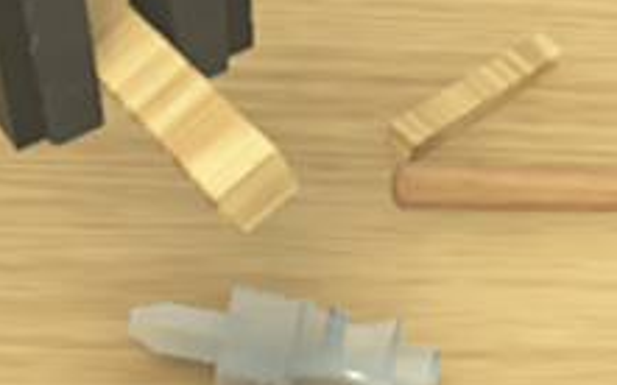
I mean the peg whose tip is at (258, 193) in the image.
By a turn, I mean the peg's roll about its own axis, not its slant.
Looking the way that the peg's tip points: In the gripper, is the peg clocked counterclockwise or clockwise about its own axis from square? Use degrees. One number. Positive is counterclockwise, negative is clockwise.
-22

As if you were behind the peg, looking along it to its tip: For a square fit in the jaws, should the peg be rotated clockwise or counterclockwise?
Counterclockwise
